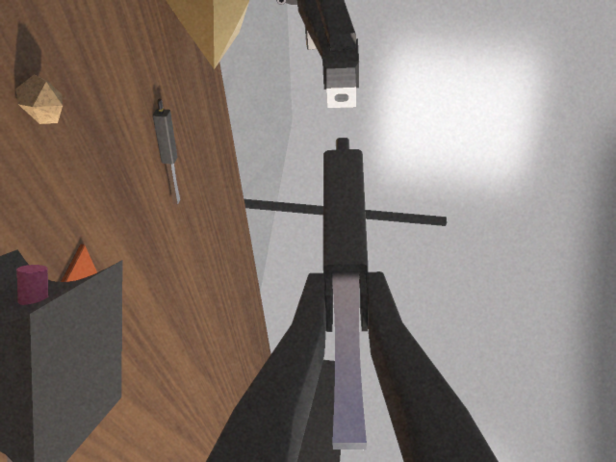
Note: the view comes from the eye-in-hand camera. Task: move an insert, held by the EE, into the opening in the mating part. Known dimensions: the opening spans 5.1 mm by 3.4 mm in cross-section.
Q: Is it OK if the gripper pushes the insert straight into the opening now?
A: Yes. It's lined up and straight, so guide it straight in.
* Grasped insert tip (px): (342, 140)
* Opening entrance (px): (341, 97)
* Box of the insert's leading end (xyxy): [335, 137, 349, 144]
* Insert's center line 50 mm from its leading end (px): (345, 267)
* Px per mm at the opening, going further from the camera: 2.4
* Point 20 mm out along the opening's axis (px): (342, 135)
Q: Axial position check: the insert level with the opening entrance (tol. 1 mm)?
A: No
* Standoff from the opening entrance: 22.3 mm
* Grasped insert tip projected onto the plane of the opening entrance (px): (341, 97)
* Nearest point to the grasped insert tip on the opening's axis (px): (342, 140)
